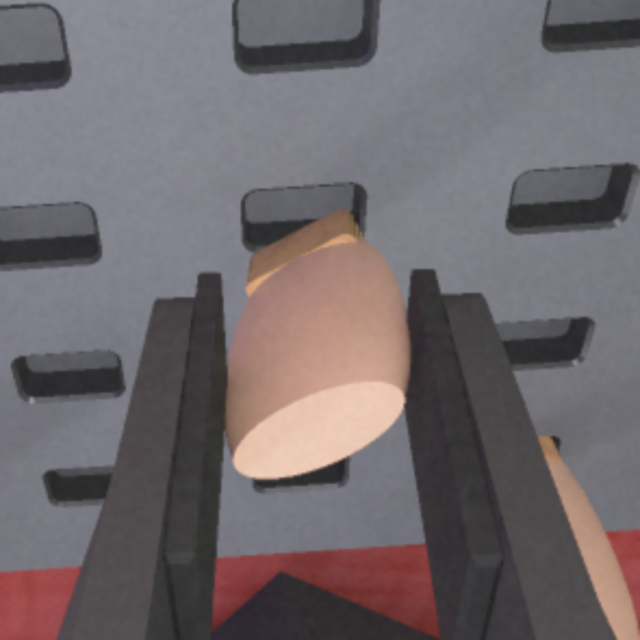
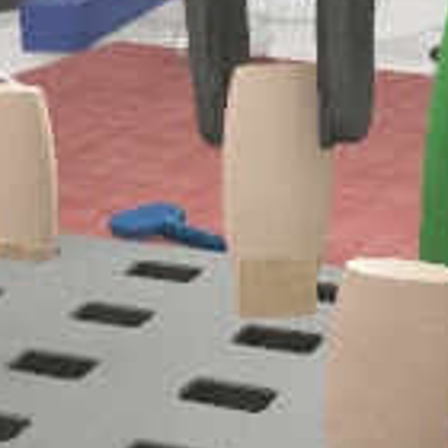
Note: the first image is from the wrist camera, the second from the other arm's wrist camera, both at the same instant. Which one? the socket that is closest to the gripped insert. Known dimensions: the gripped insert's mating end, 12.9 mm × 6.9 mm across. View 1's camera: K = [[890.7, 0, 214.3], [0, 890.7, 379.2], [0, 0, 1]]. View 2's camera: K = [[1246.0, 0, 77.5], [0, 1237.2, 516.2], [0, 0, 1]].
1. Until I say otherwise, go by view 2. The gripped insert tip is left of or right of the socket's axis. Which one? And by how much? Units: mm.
0 mm
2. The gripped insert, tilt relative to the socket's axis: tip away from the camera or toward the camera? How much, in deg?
16° toward
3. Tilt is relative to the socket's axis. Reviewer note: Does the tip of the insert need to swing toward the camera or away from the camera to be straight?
The tip needs to swing 16° away from the camera.
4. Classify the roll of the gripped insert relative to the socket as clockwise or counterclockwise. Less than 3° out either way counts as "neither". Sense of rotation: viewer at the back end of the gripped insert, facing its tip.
Counterclockwise
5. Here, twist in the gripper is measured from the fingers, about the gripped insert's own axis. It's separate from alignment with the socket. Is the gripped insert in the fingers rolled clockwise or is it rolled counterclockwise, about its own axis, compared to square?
Counterclockwise
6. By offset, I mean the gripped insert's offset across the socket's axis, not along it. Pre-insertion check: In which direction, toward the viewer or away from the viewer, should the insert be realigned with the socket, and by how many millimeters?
Away from the viewer, 2 mm
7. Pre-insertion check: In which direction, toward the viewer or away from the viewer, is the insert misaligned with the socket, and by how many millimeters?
Toward the viewer, 2 mm
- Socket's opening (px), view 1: (303, 219)
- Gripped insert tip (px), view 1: (309, 255)
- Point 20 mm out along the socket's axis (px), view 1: (325, 323)
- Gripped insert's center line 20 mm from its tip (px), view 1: (312, 325)
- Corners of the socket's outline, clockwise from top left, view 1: (245, 194), (362, 186), (359, 242), (247, 250)
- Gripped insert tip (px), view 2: (275, 314)
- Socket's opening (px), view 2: (277, 338)
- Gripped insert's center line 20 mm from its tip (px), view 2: (277, 193)
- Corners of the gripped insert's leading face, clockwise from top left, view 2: (237, 313), (308, 311), (315, 316), (241, 318)
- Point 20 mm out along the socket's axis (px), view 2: (280, 227)
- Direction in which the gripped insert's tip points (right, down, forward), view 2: [0.03, 0.96, 0.28]
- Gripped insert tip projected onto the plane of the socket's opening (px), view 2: (275, 342)
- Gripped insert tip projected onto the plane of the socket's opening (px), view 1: (304, 230)
